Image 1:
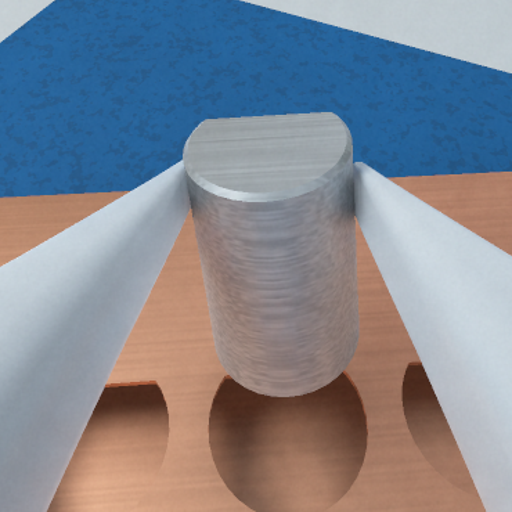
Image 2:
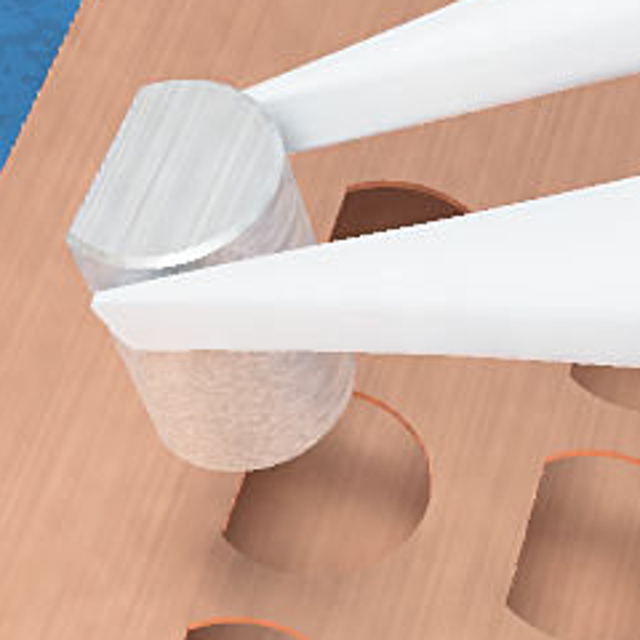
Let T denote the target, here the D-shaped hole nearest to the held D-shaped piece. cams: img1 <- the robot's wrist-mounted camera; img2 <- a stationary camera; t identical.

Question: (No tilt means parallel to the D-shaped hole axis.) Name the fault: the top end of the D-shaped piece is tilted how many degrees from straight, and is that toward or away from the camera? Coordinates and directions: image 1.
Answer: 11 degrees away from the camera
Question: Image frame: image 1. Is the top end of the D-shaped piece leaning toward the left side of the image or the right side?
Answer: Left side
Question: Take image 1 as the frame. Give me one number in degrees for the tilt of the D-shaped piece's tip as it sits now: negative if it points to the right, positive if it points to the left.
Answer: -6°
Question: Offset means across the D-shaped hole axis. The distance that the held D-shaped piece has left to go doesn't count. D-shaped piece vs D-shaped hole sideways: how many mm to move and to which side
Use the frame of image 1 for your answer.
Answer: 2 mm, right
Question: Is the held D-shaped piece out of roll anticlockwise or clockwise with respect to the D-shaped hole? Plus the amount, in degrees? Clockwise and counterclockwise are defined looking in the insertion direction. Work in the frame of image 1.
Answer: clockwise, 5°
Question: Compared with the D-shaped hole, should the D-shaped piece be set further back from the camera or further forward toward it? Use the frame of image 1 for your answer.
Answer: Further forward
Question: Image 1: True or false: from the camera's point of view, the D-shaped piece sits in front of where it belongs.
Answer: False
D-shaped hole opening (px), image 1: (288, 422)
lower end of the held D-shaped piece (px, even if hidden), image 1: (286, 330)
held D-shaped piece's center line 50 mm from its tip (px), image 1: (270, 175)
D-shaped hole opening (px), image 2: (316, 478)
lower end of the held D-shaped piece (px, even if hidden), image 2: (251, 384)
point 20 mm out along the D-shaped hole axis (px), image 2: (317, 414)
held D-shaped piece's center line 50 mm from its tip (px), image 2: (179, 206)
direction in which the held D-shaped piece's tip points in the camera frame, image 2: [0.15, 0.54, 0.83]
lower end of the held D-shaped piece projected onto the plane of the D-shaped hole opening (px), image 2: (252, 462)
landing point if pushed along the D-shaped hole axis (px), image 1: (284, 374)
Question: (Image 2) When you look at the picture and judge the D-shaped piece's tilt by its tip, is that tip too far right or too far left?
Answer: The tip is too far right.
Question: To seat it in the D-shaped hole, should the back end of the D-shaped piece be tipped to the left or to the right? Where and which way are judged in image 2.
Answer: right
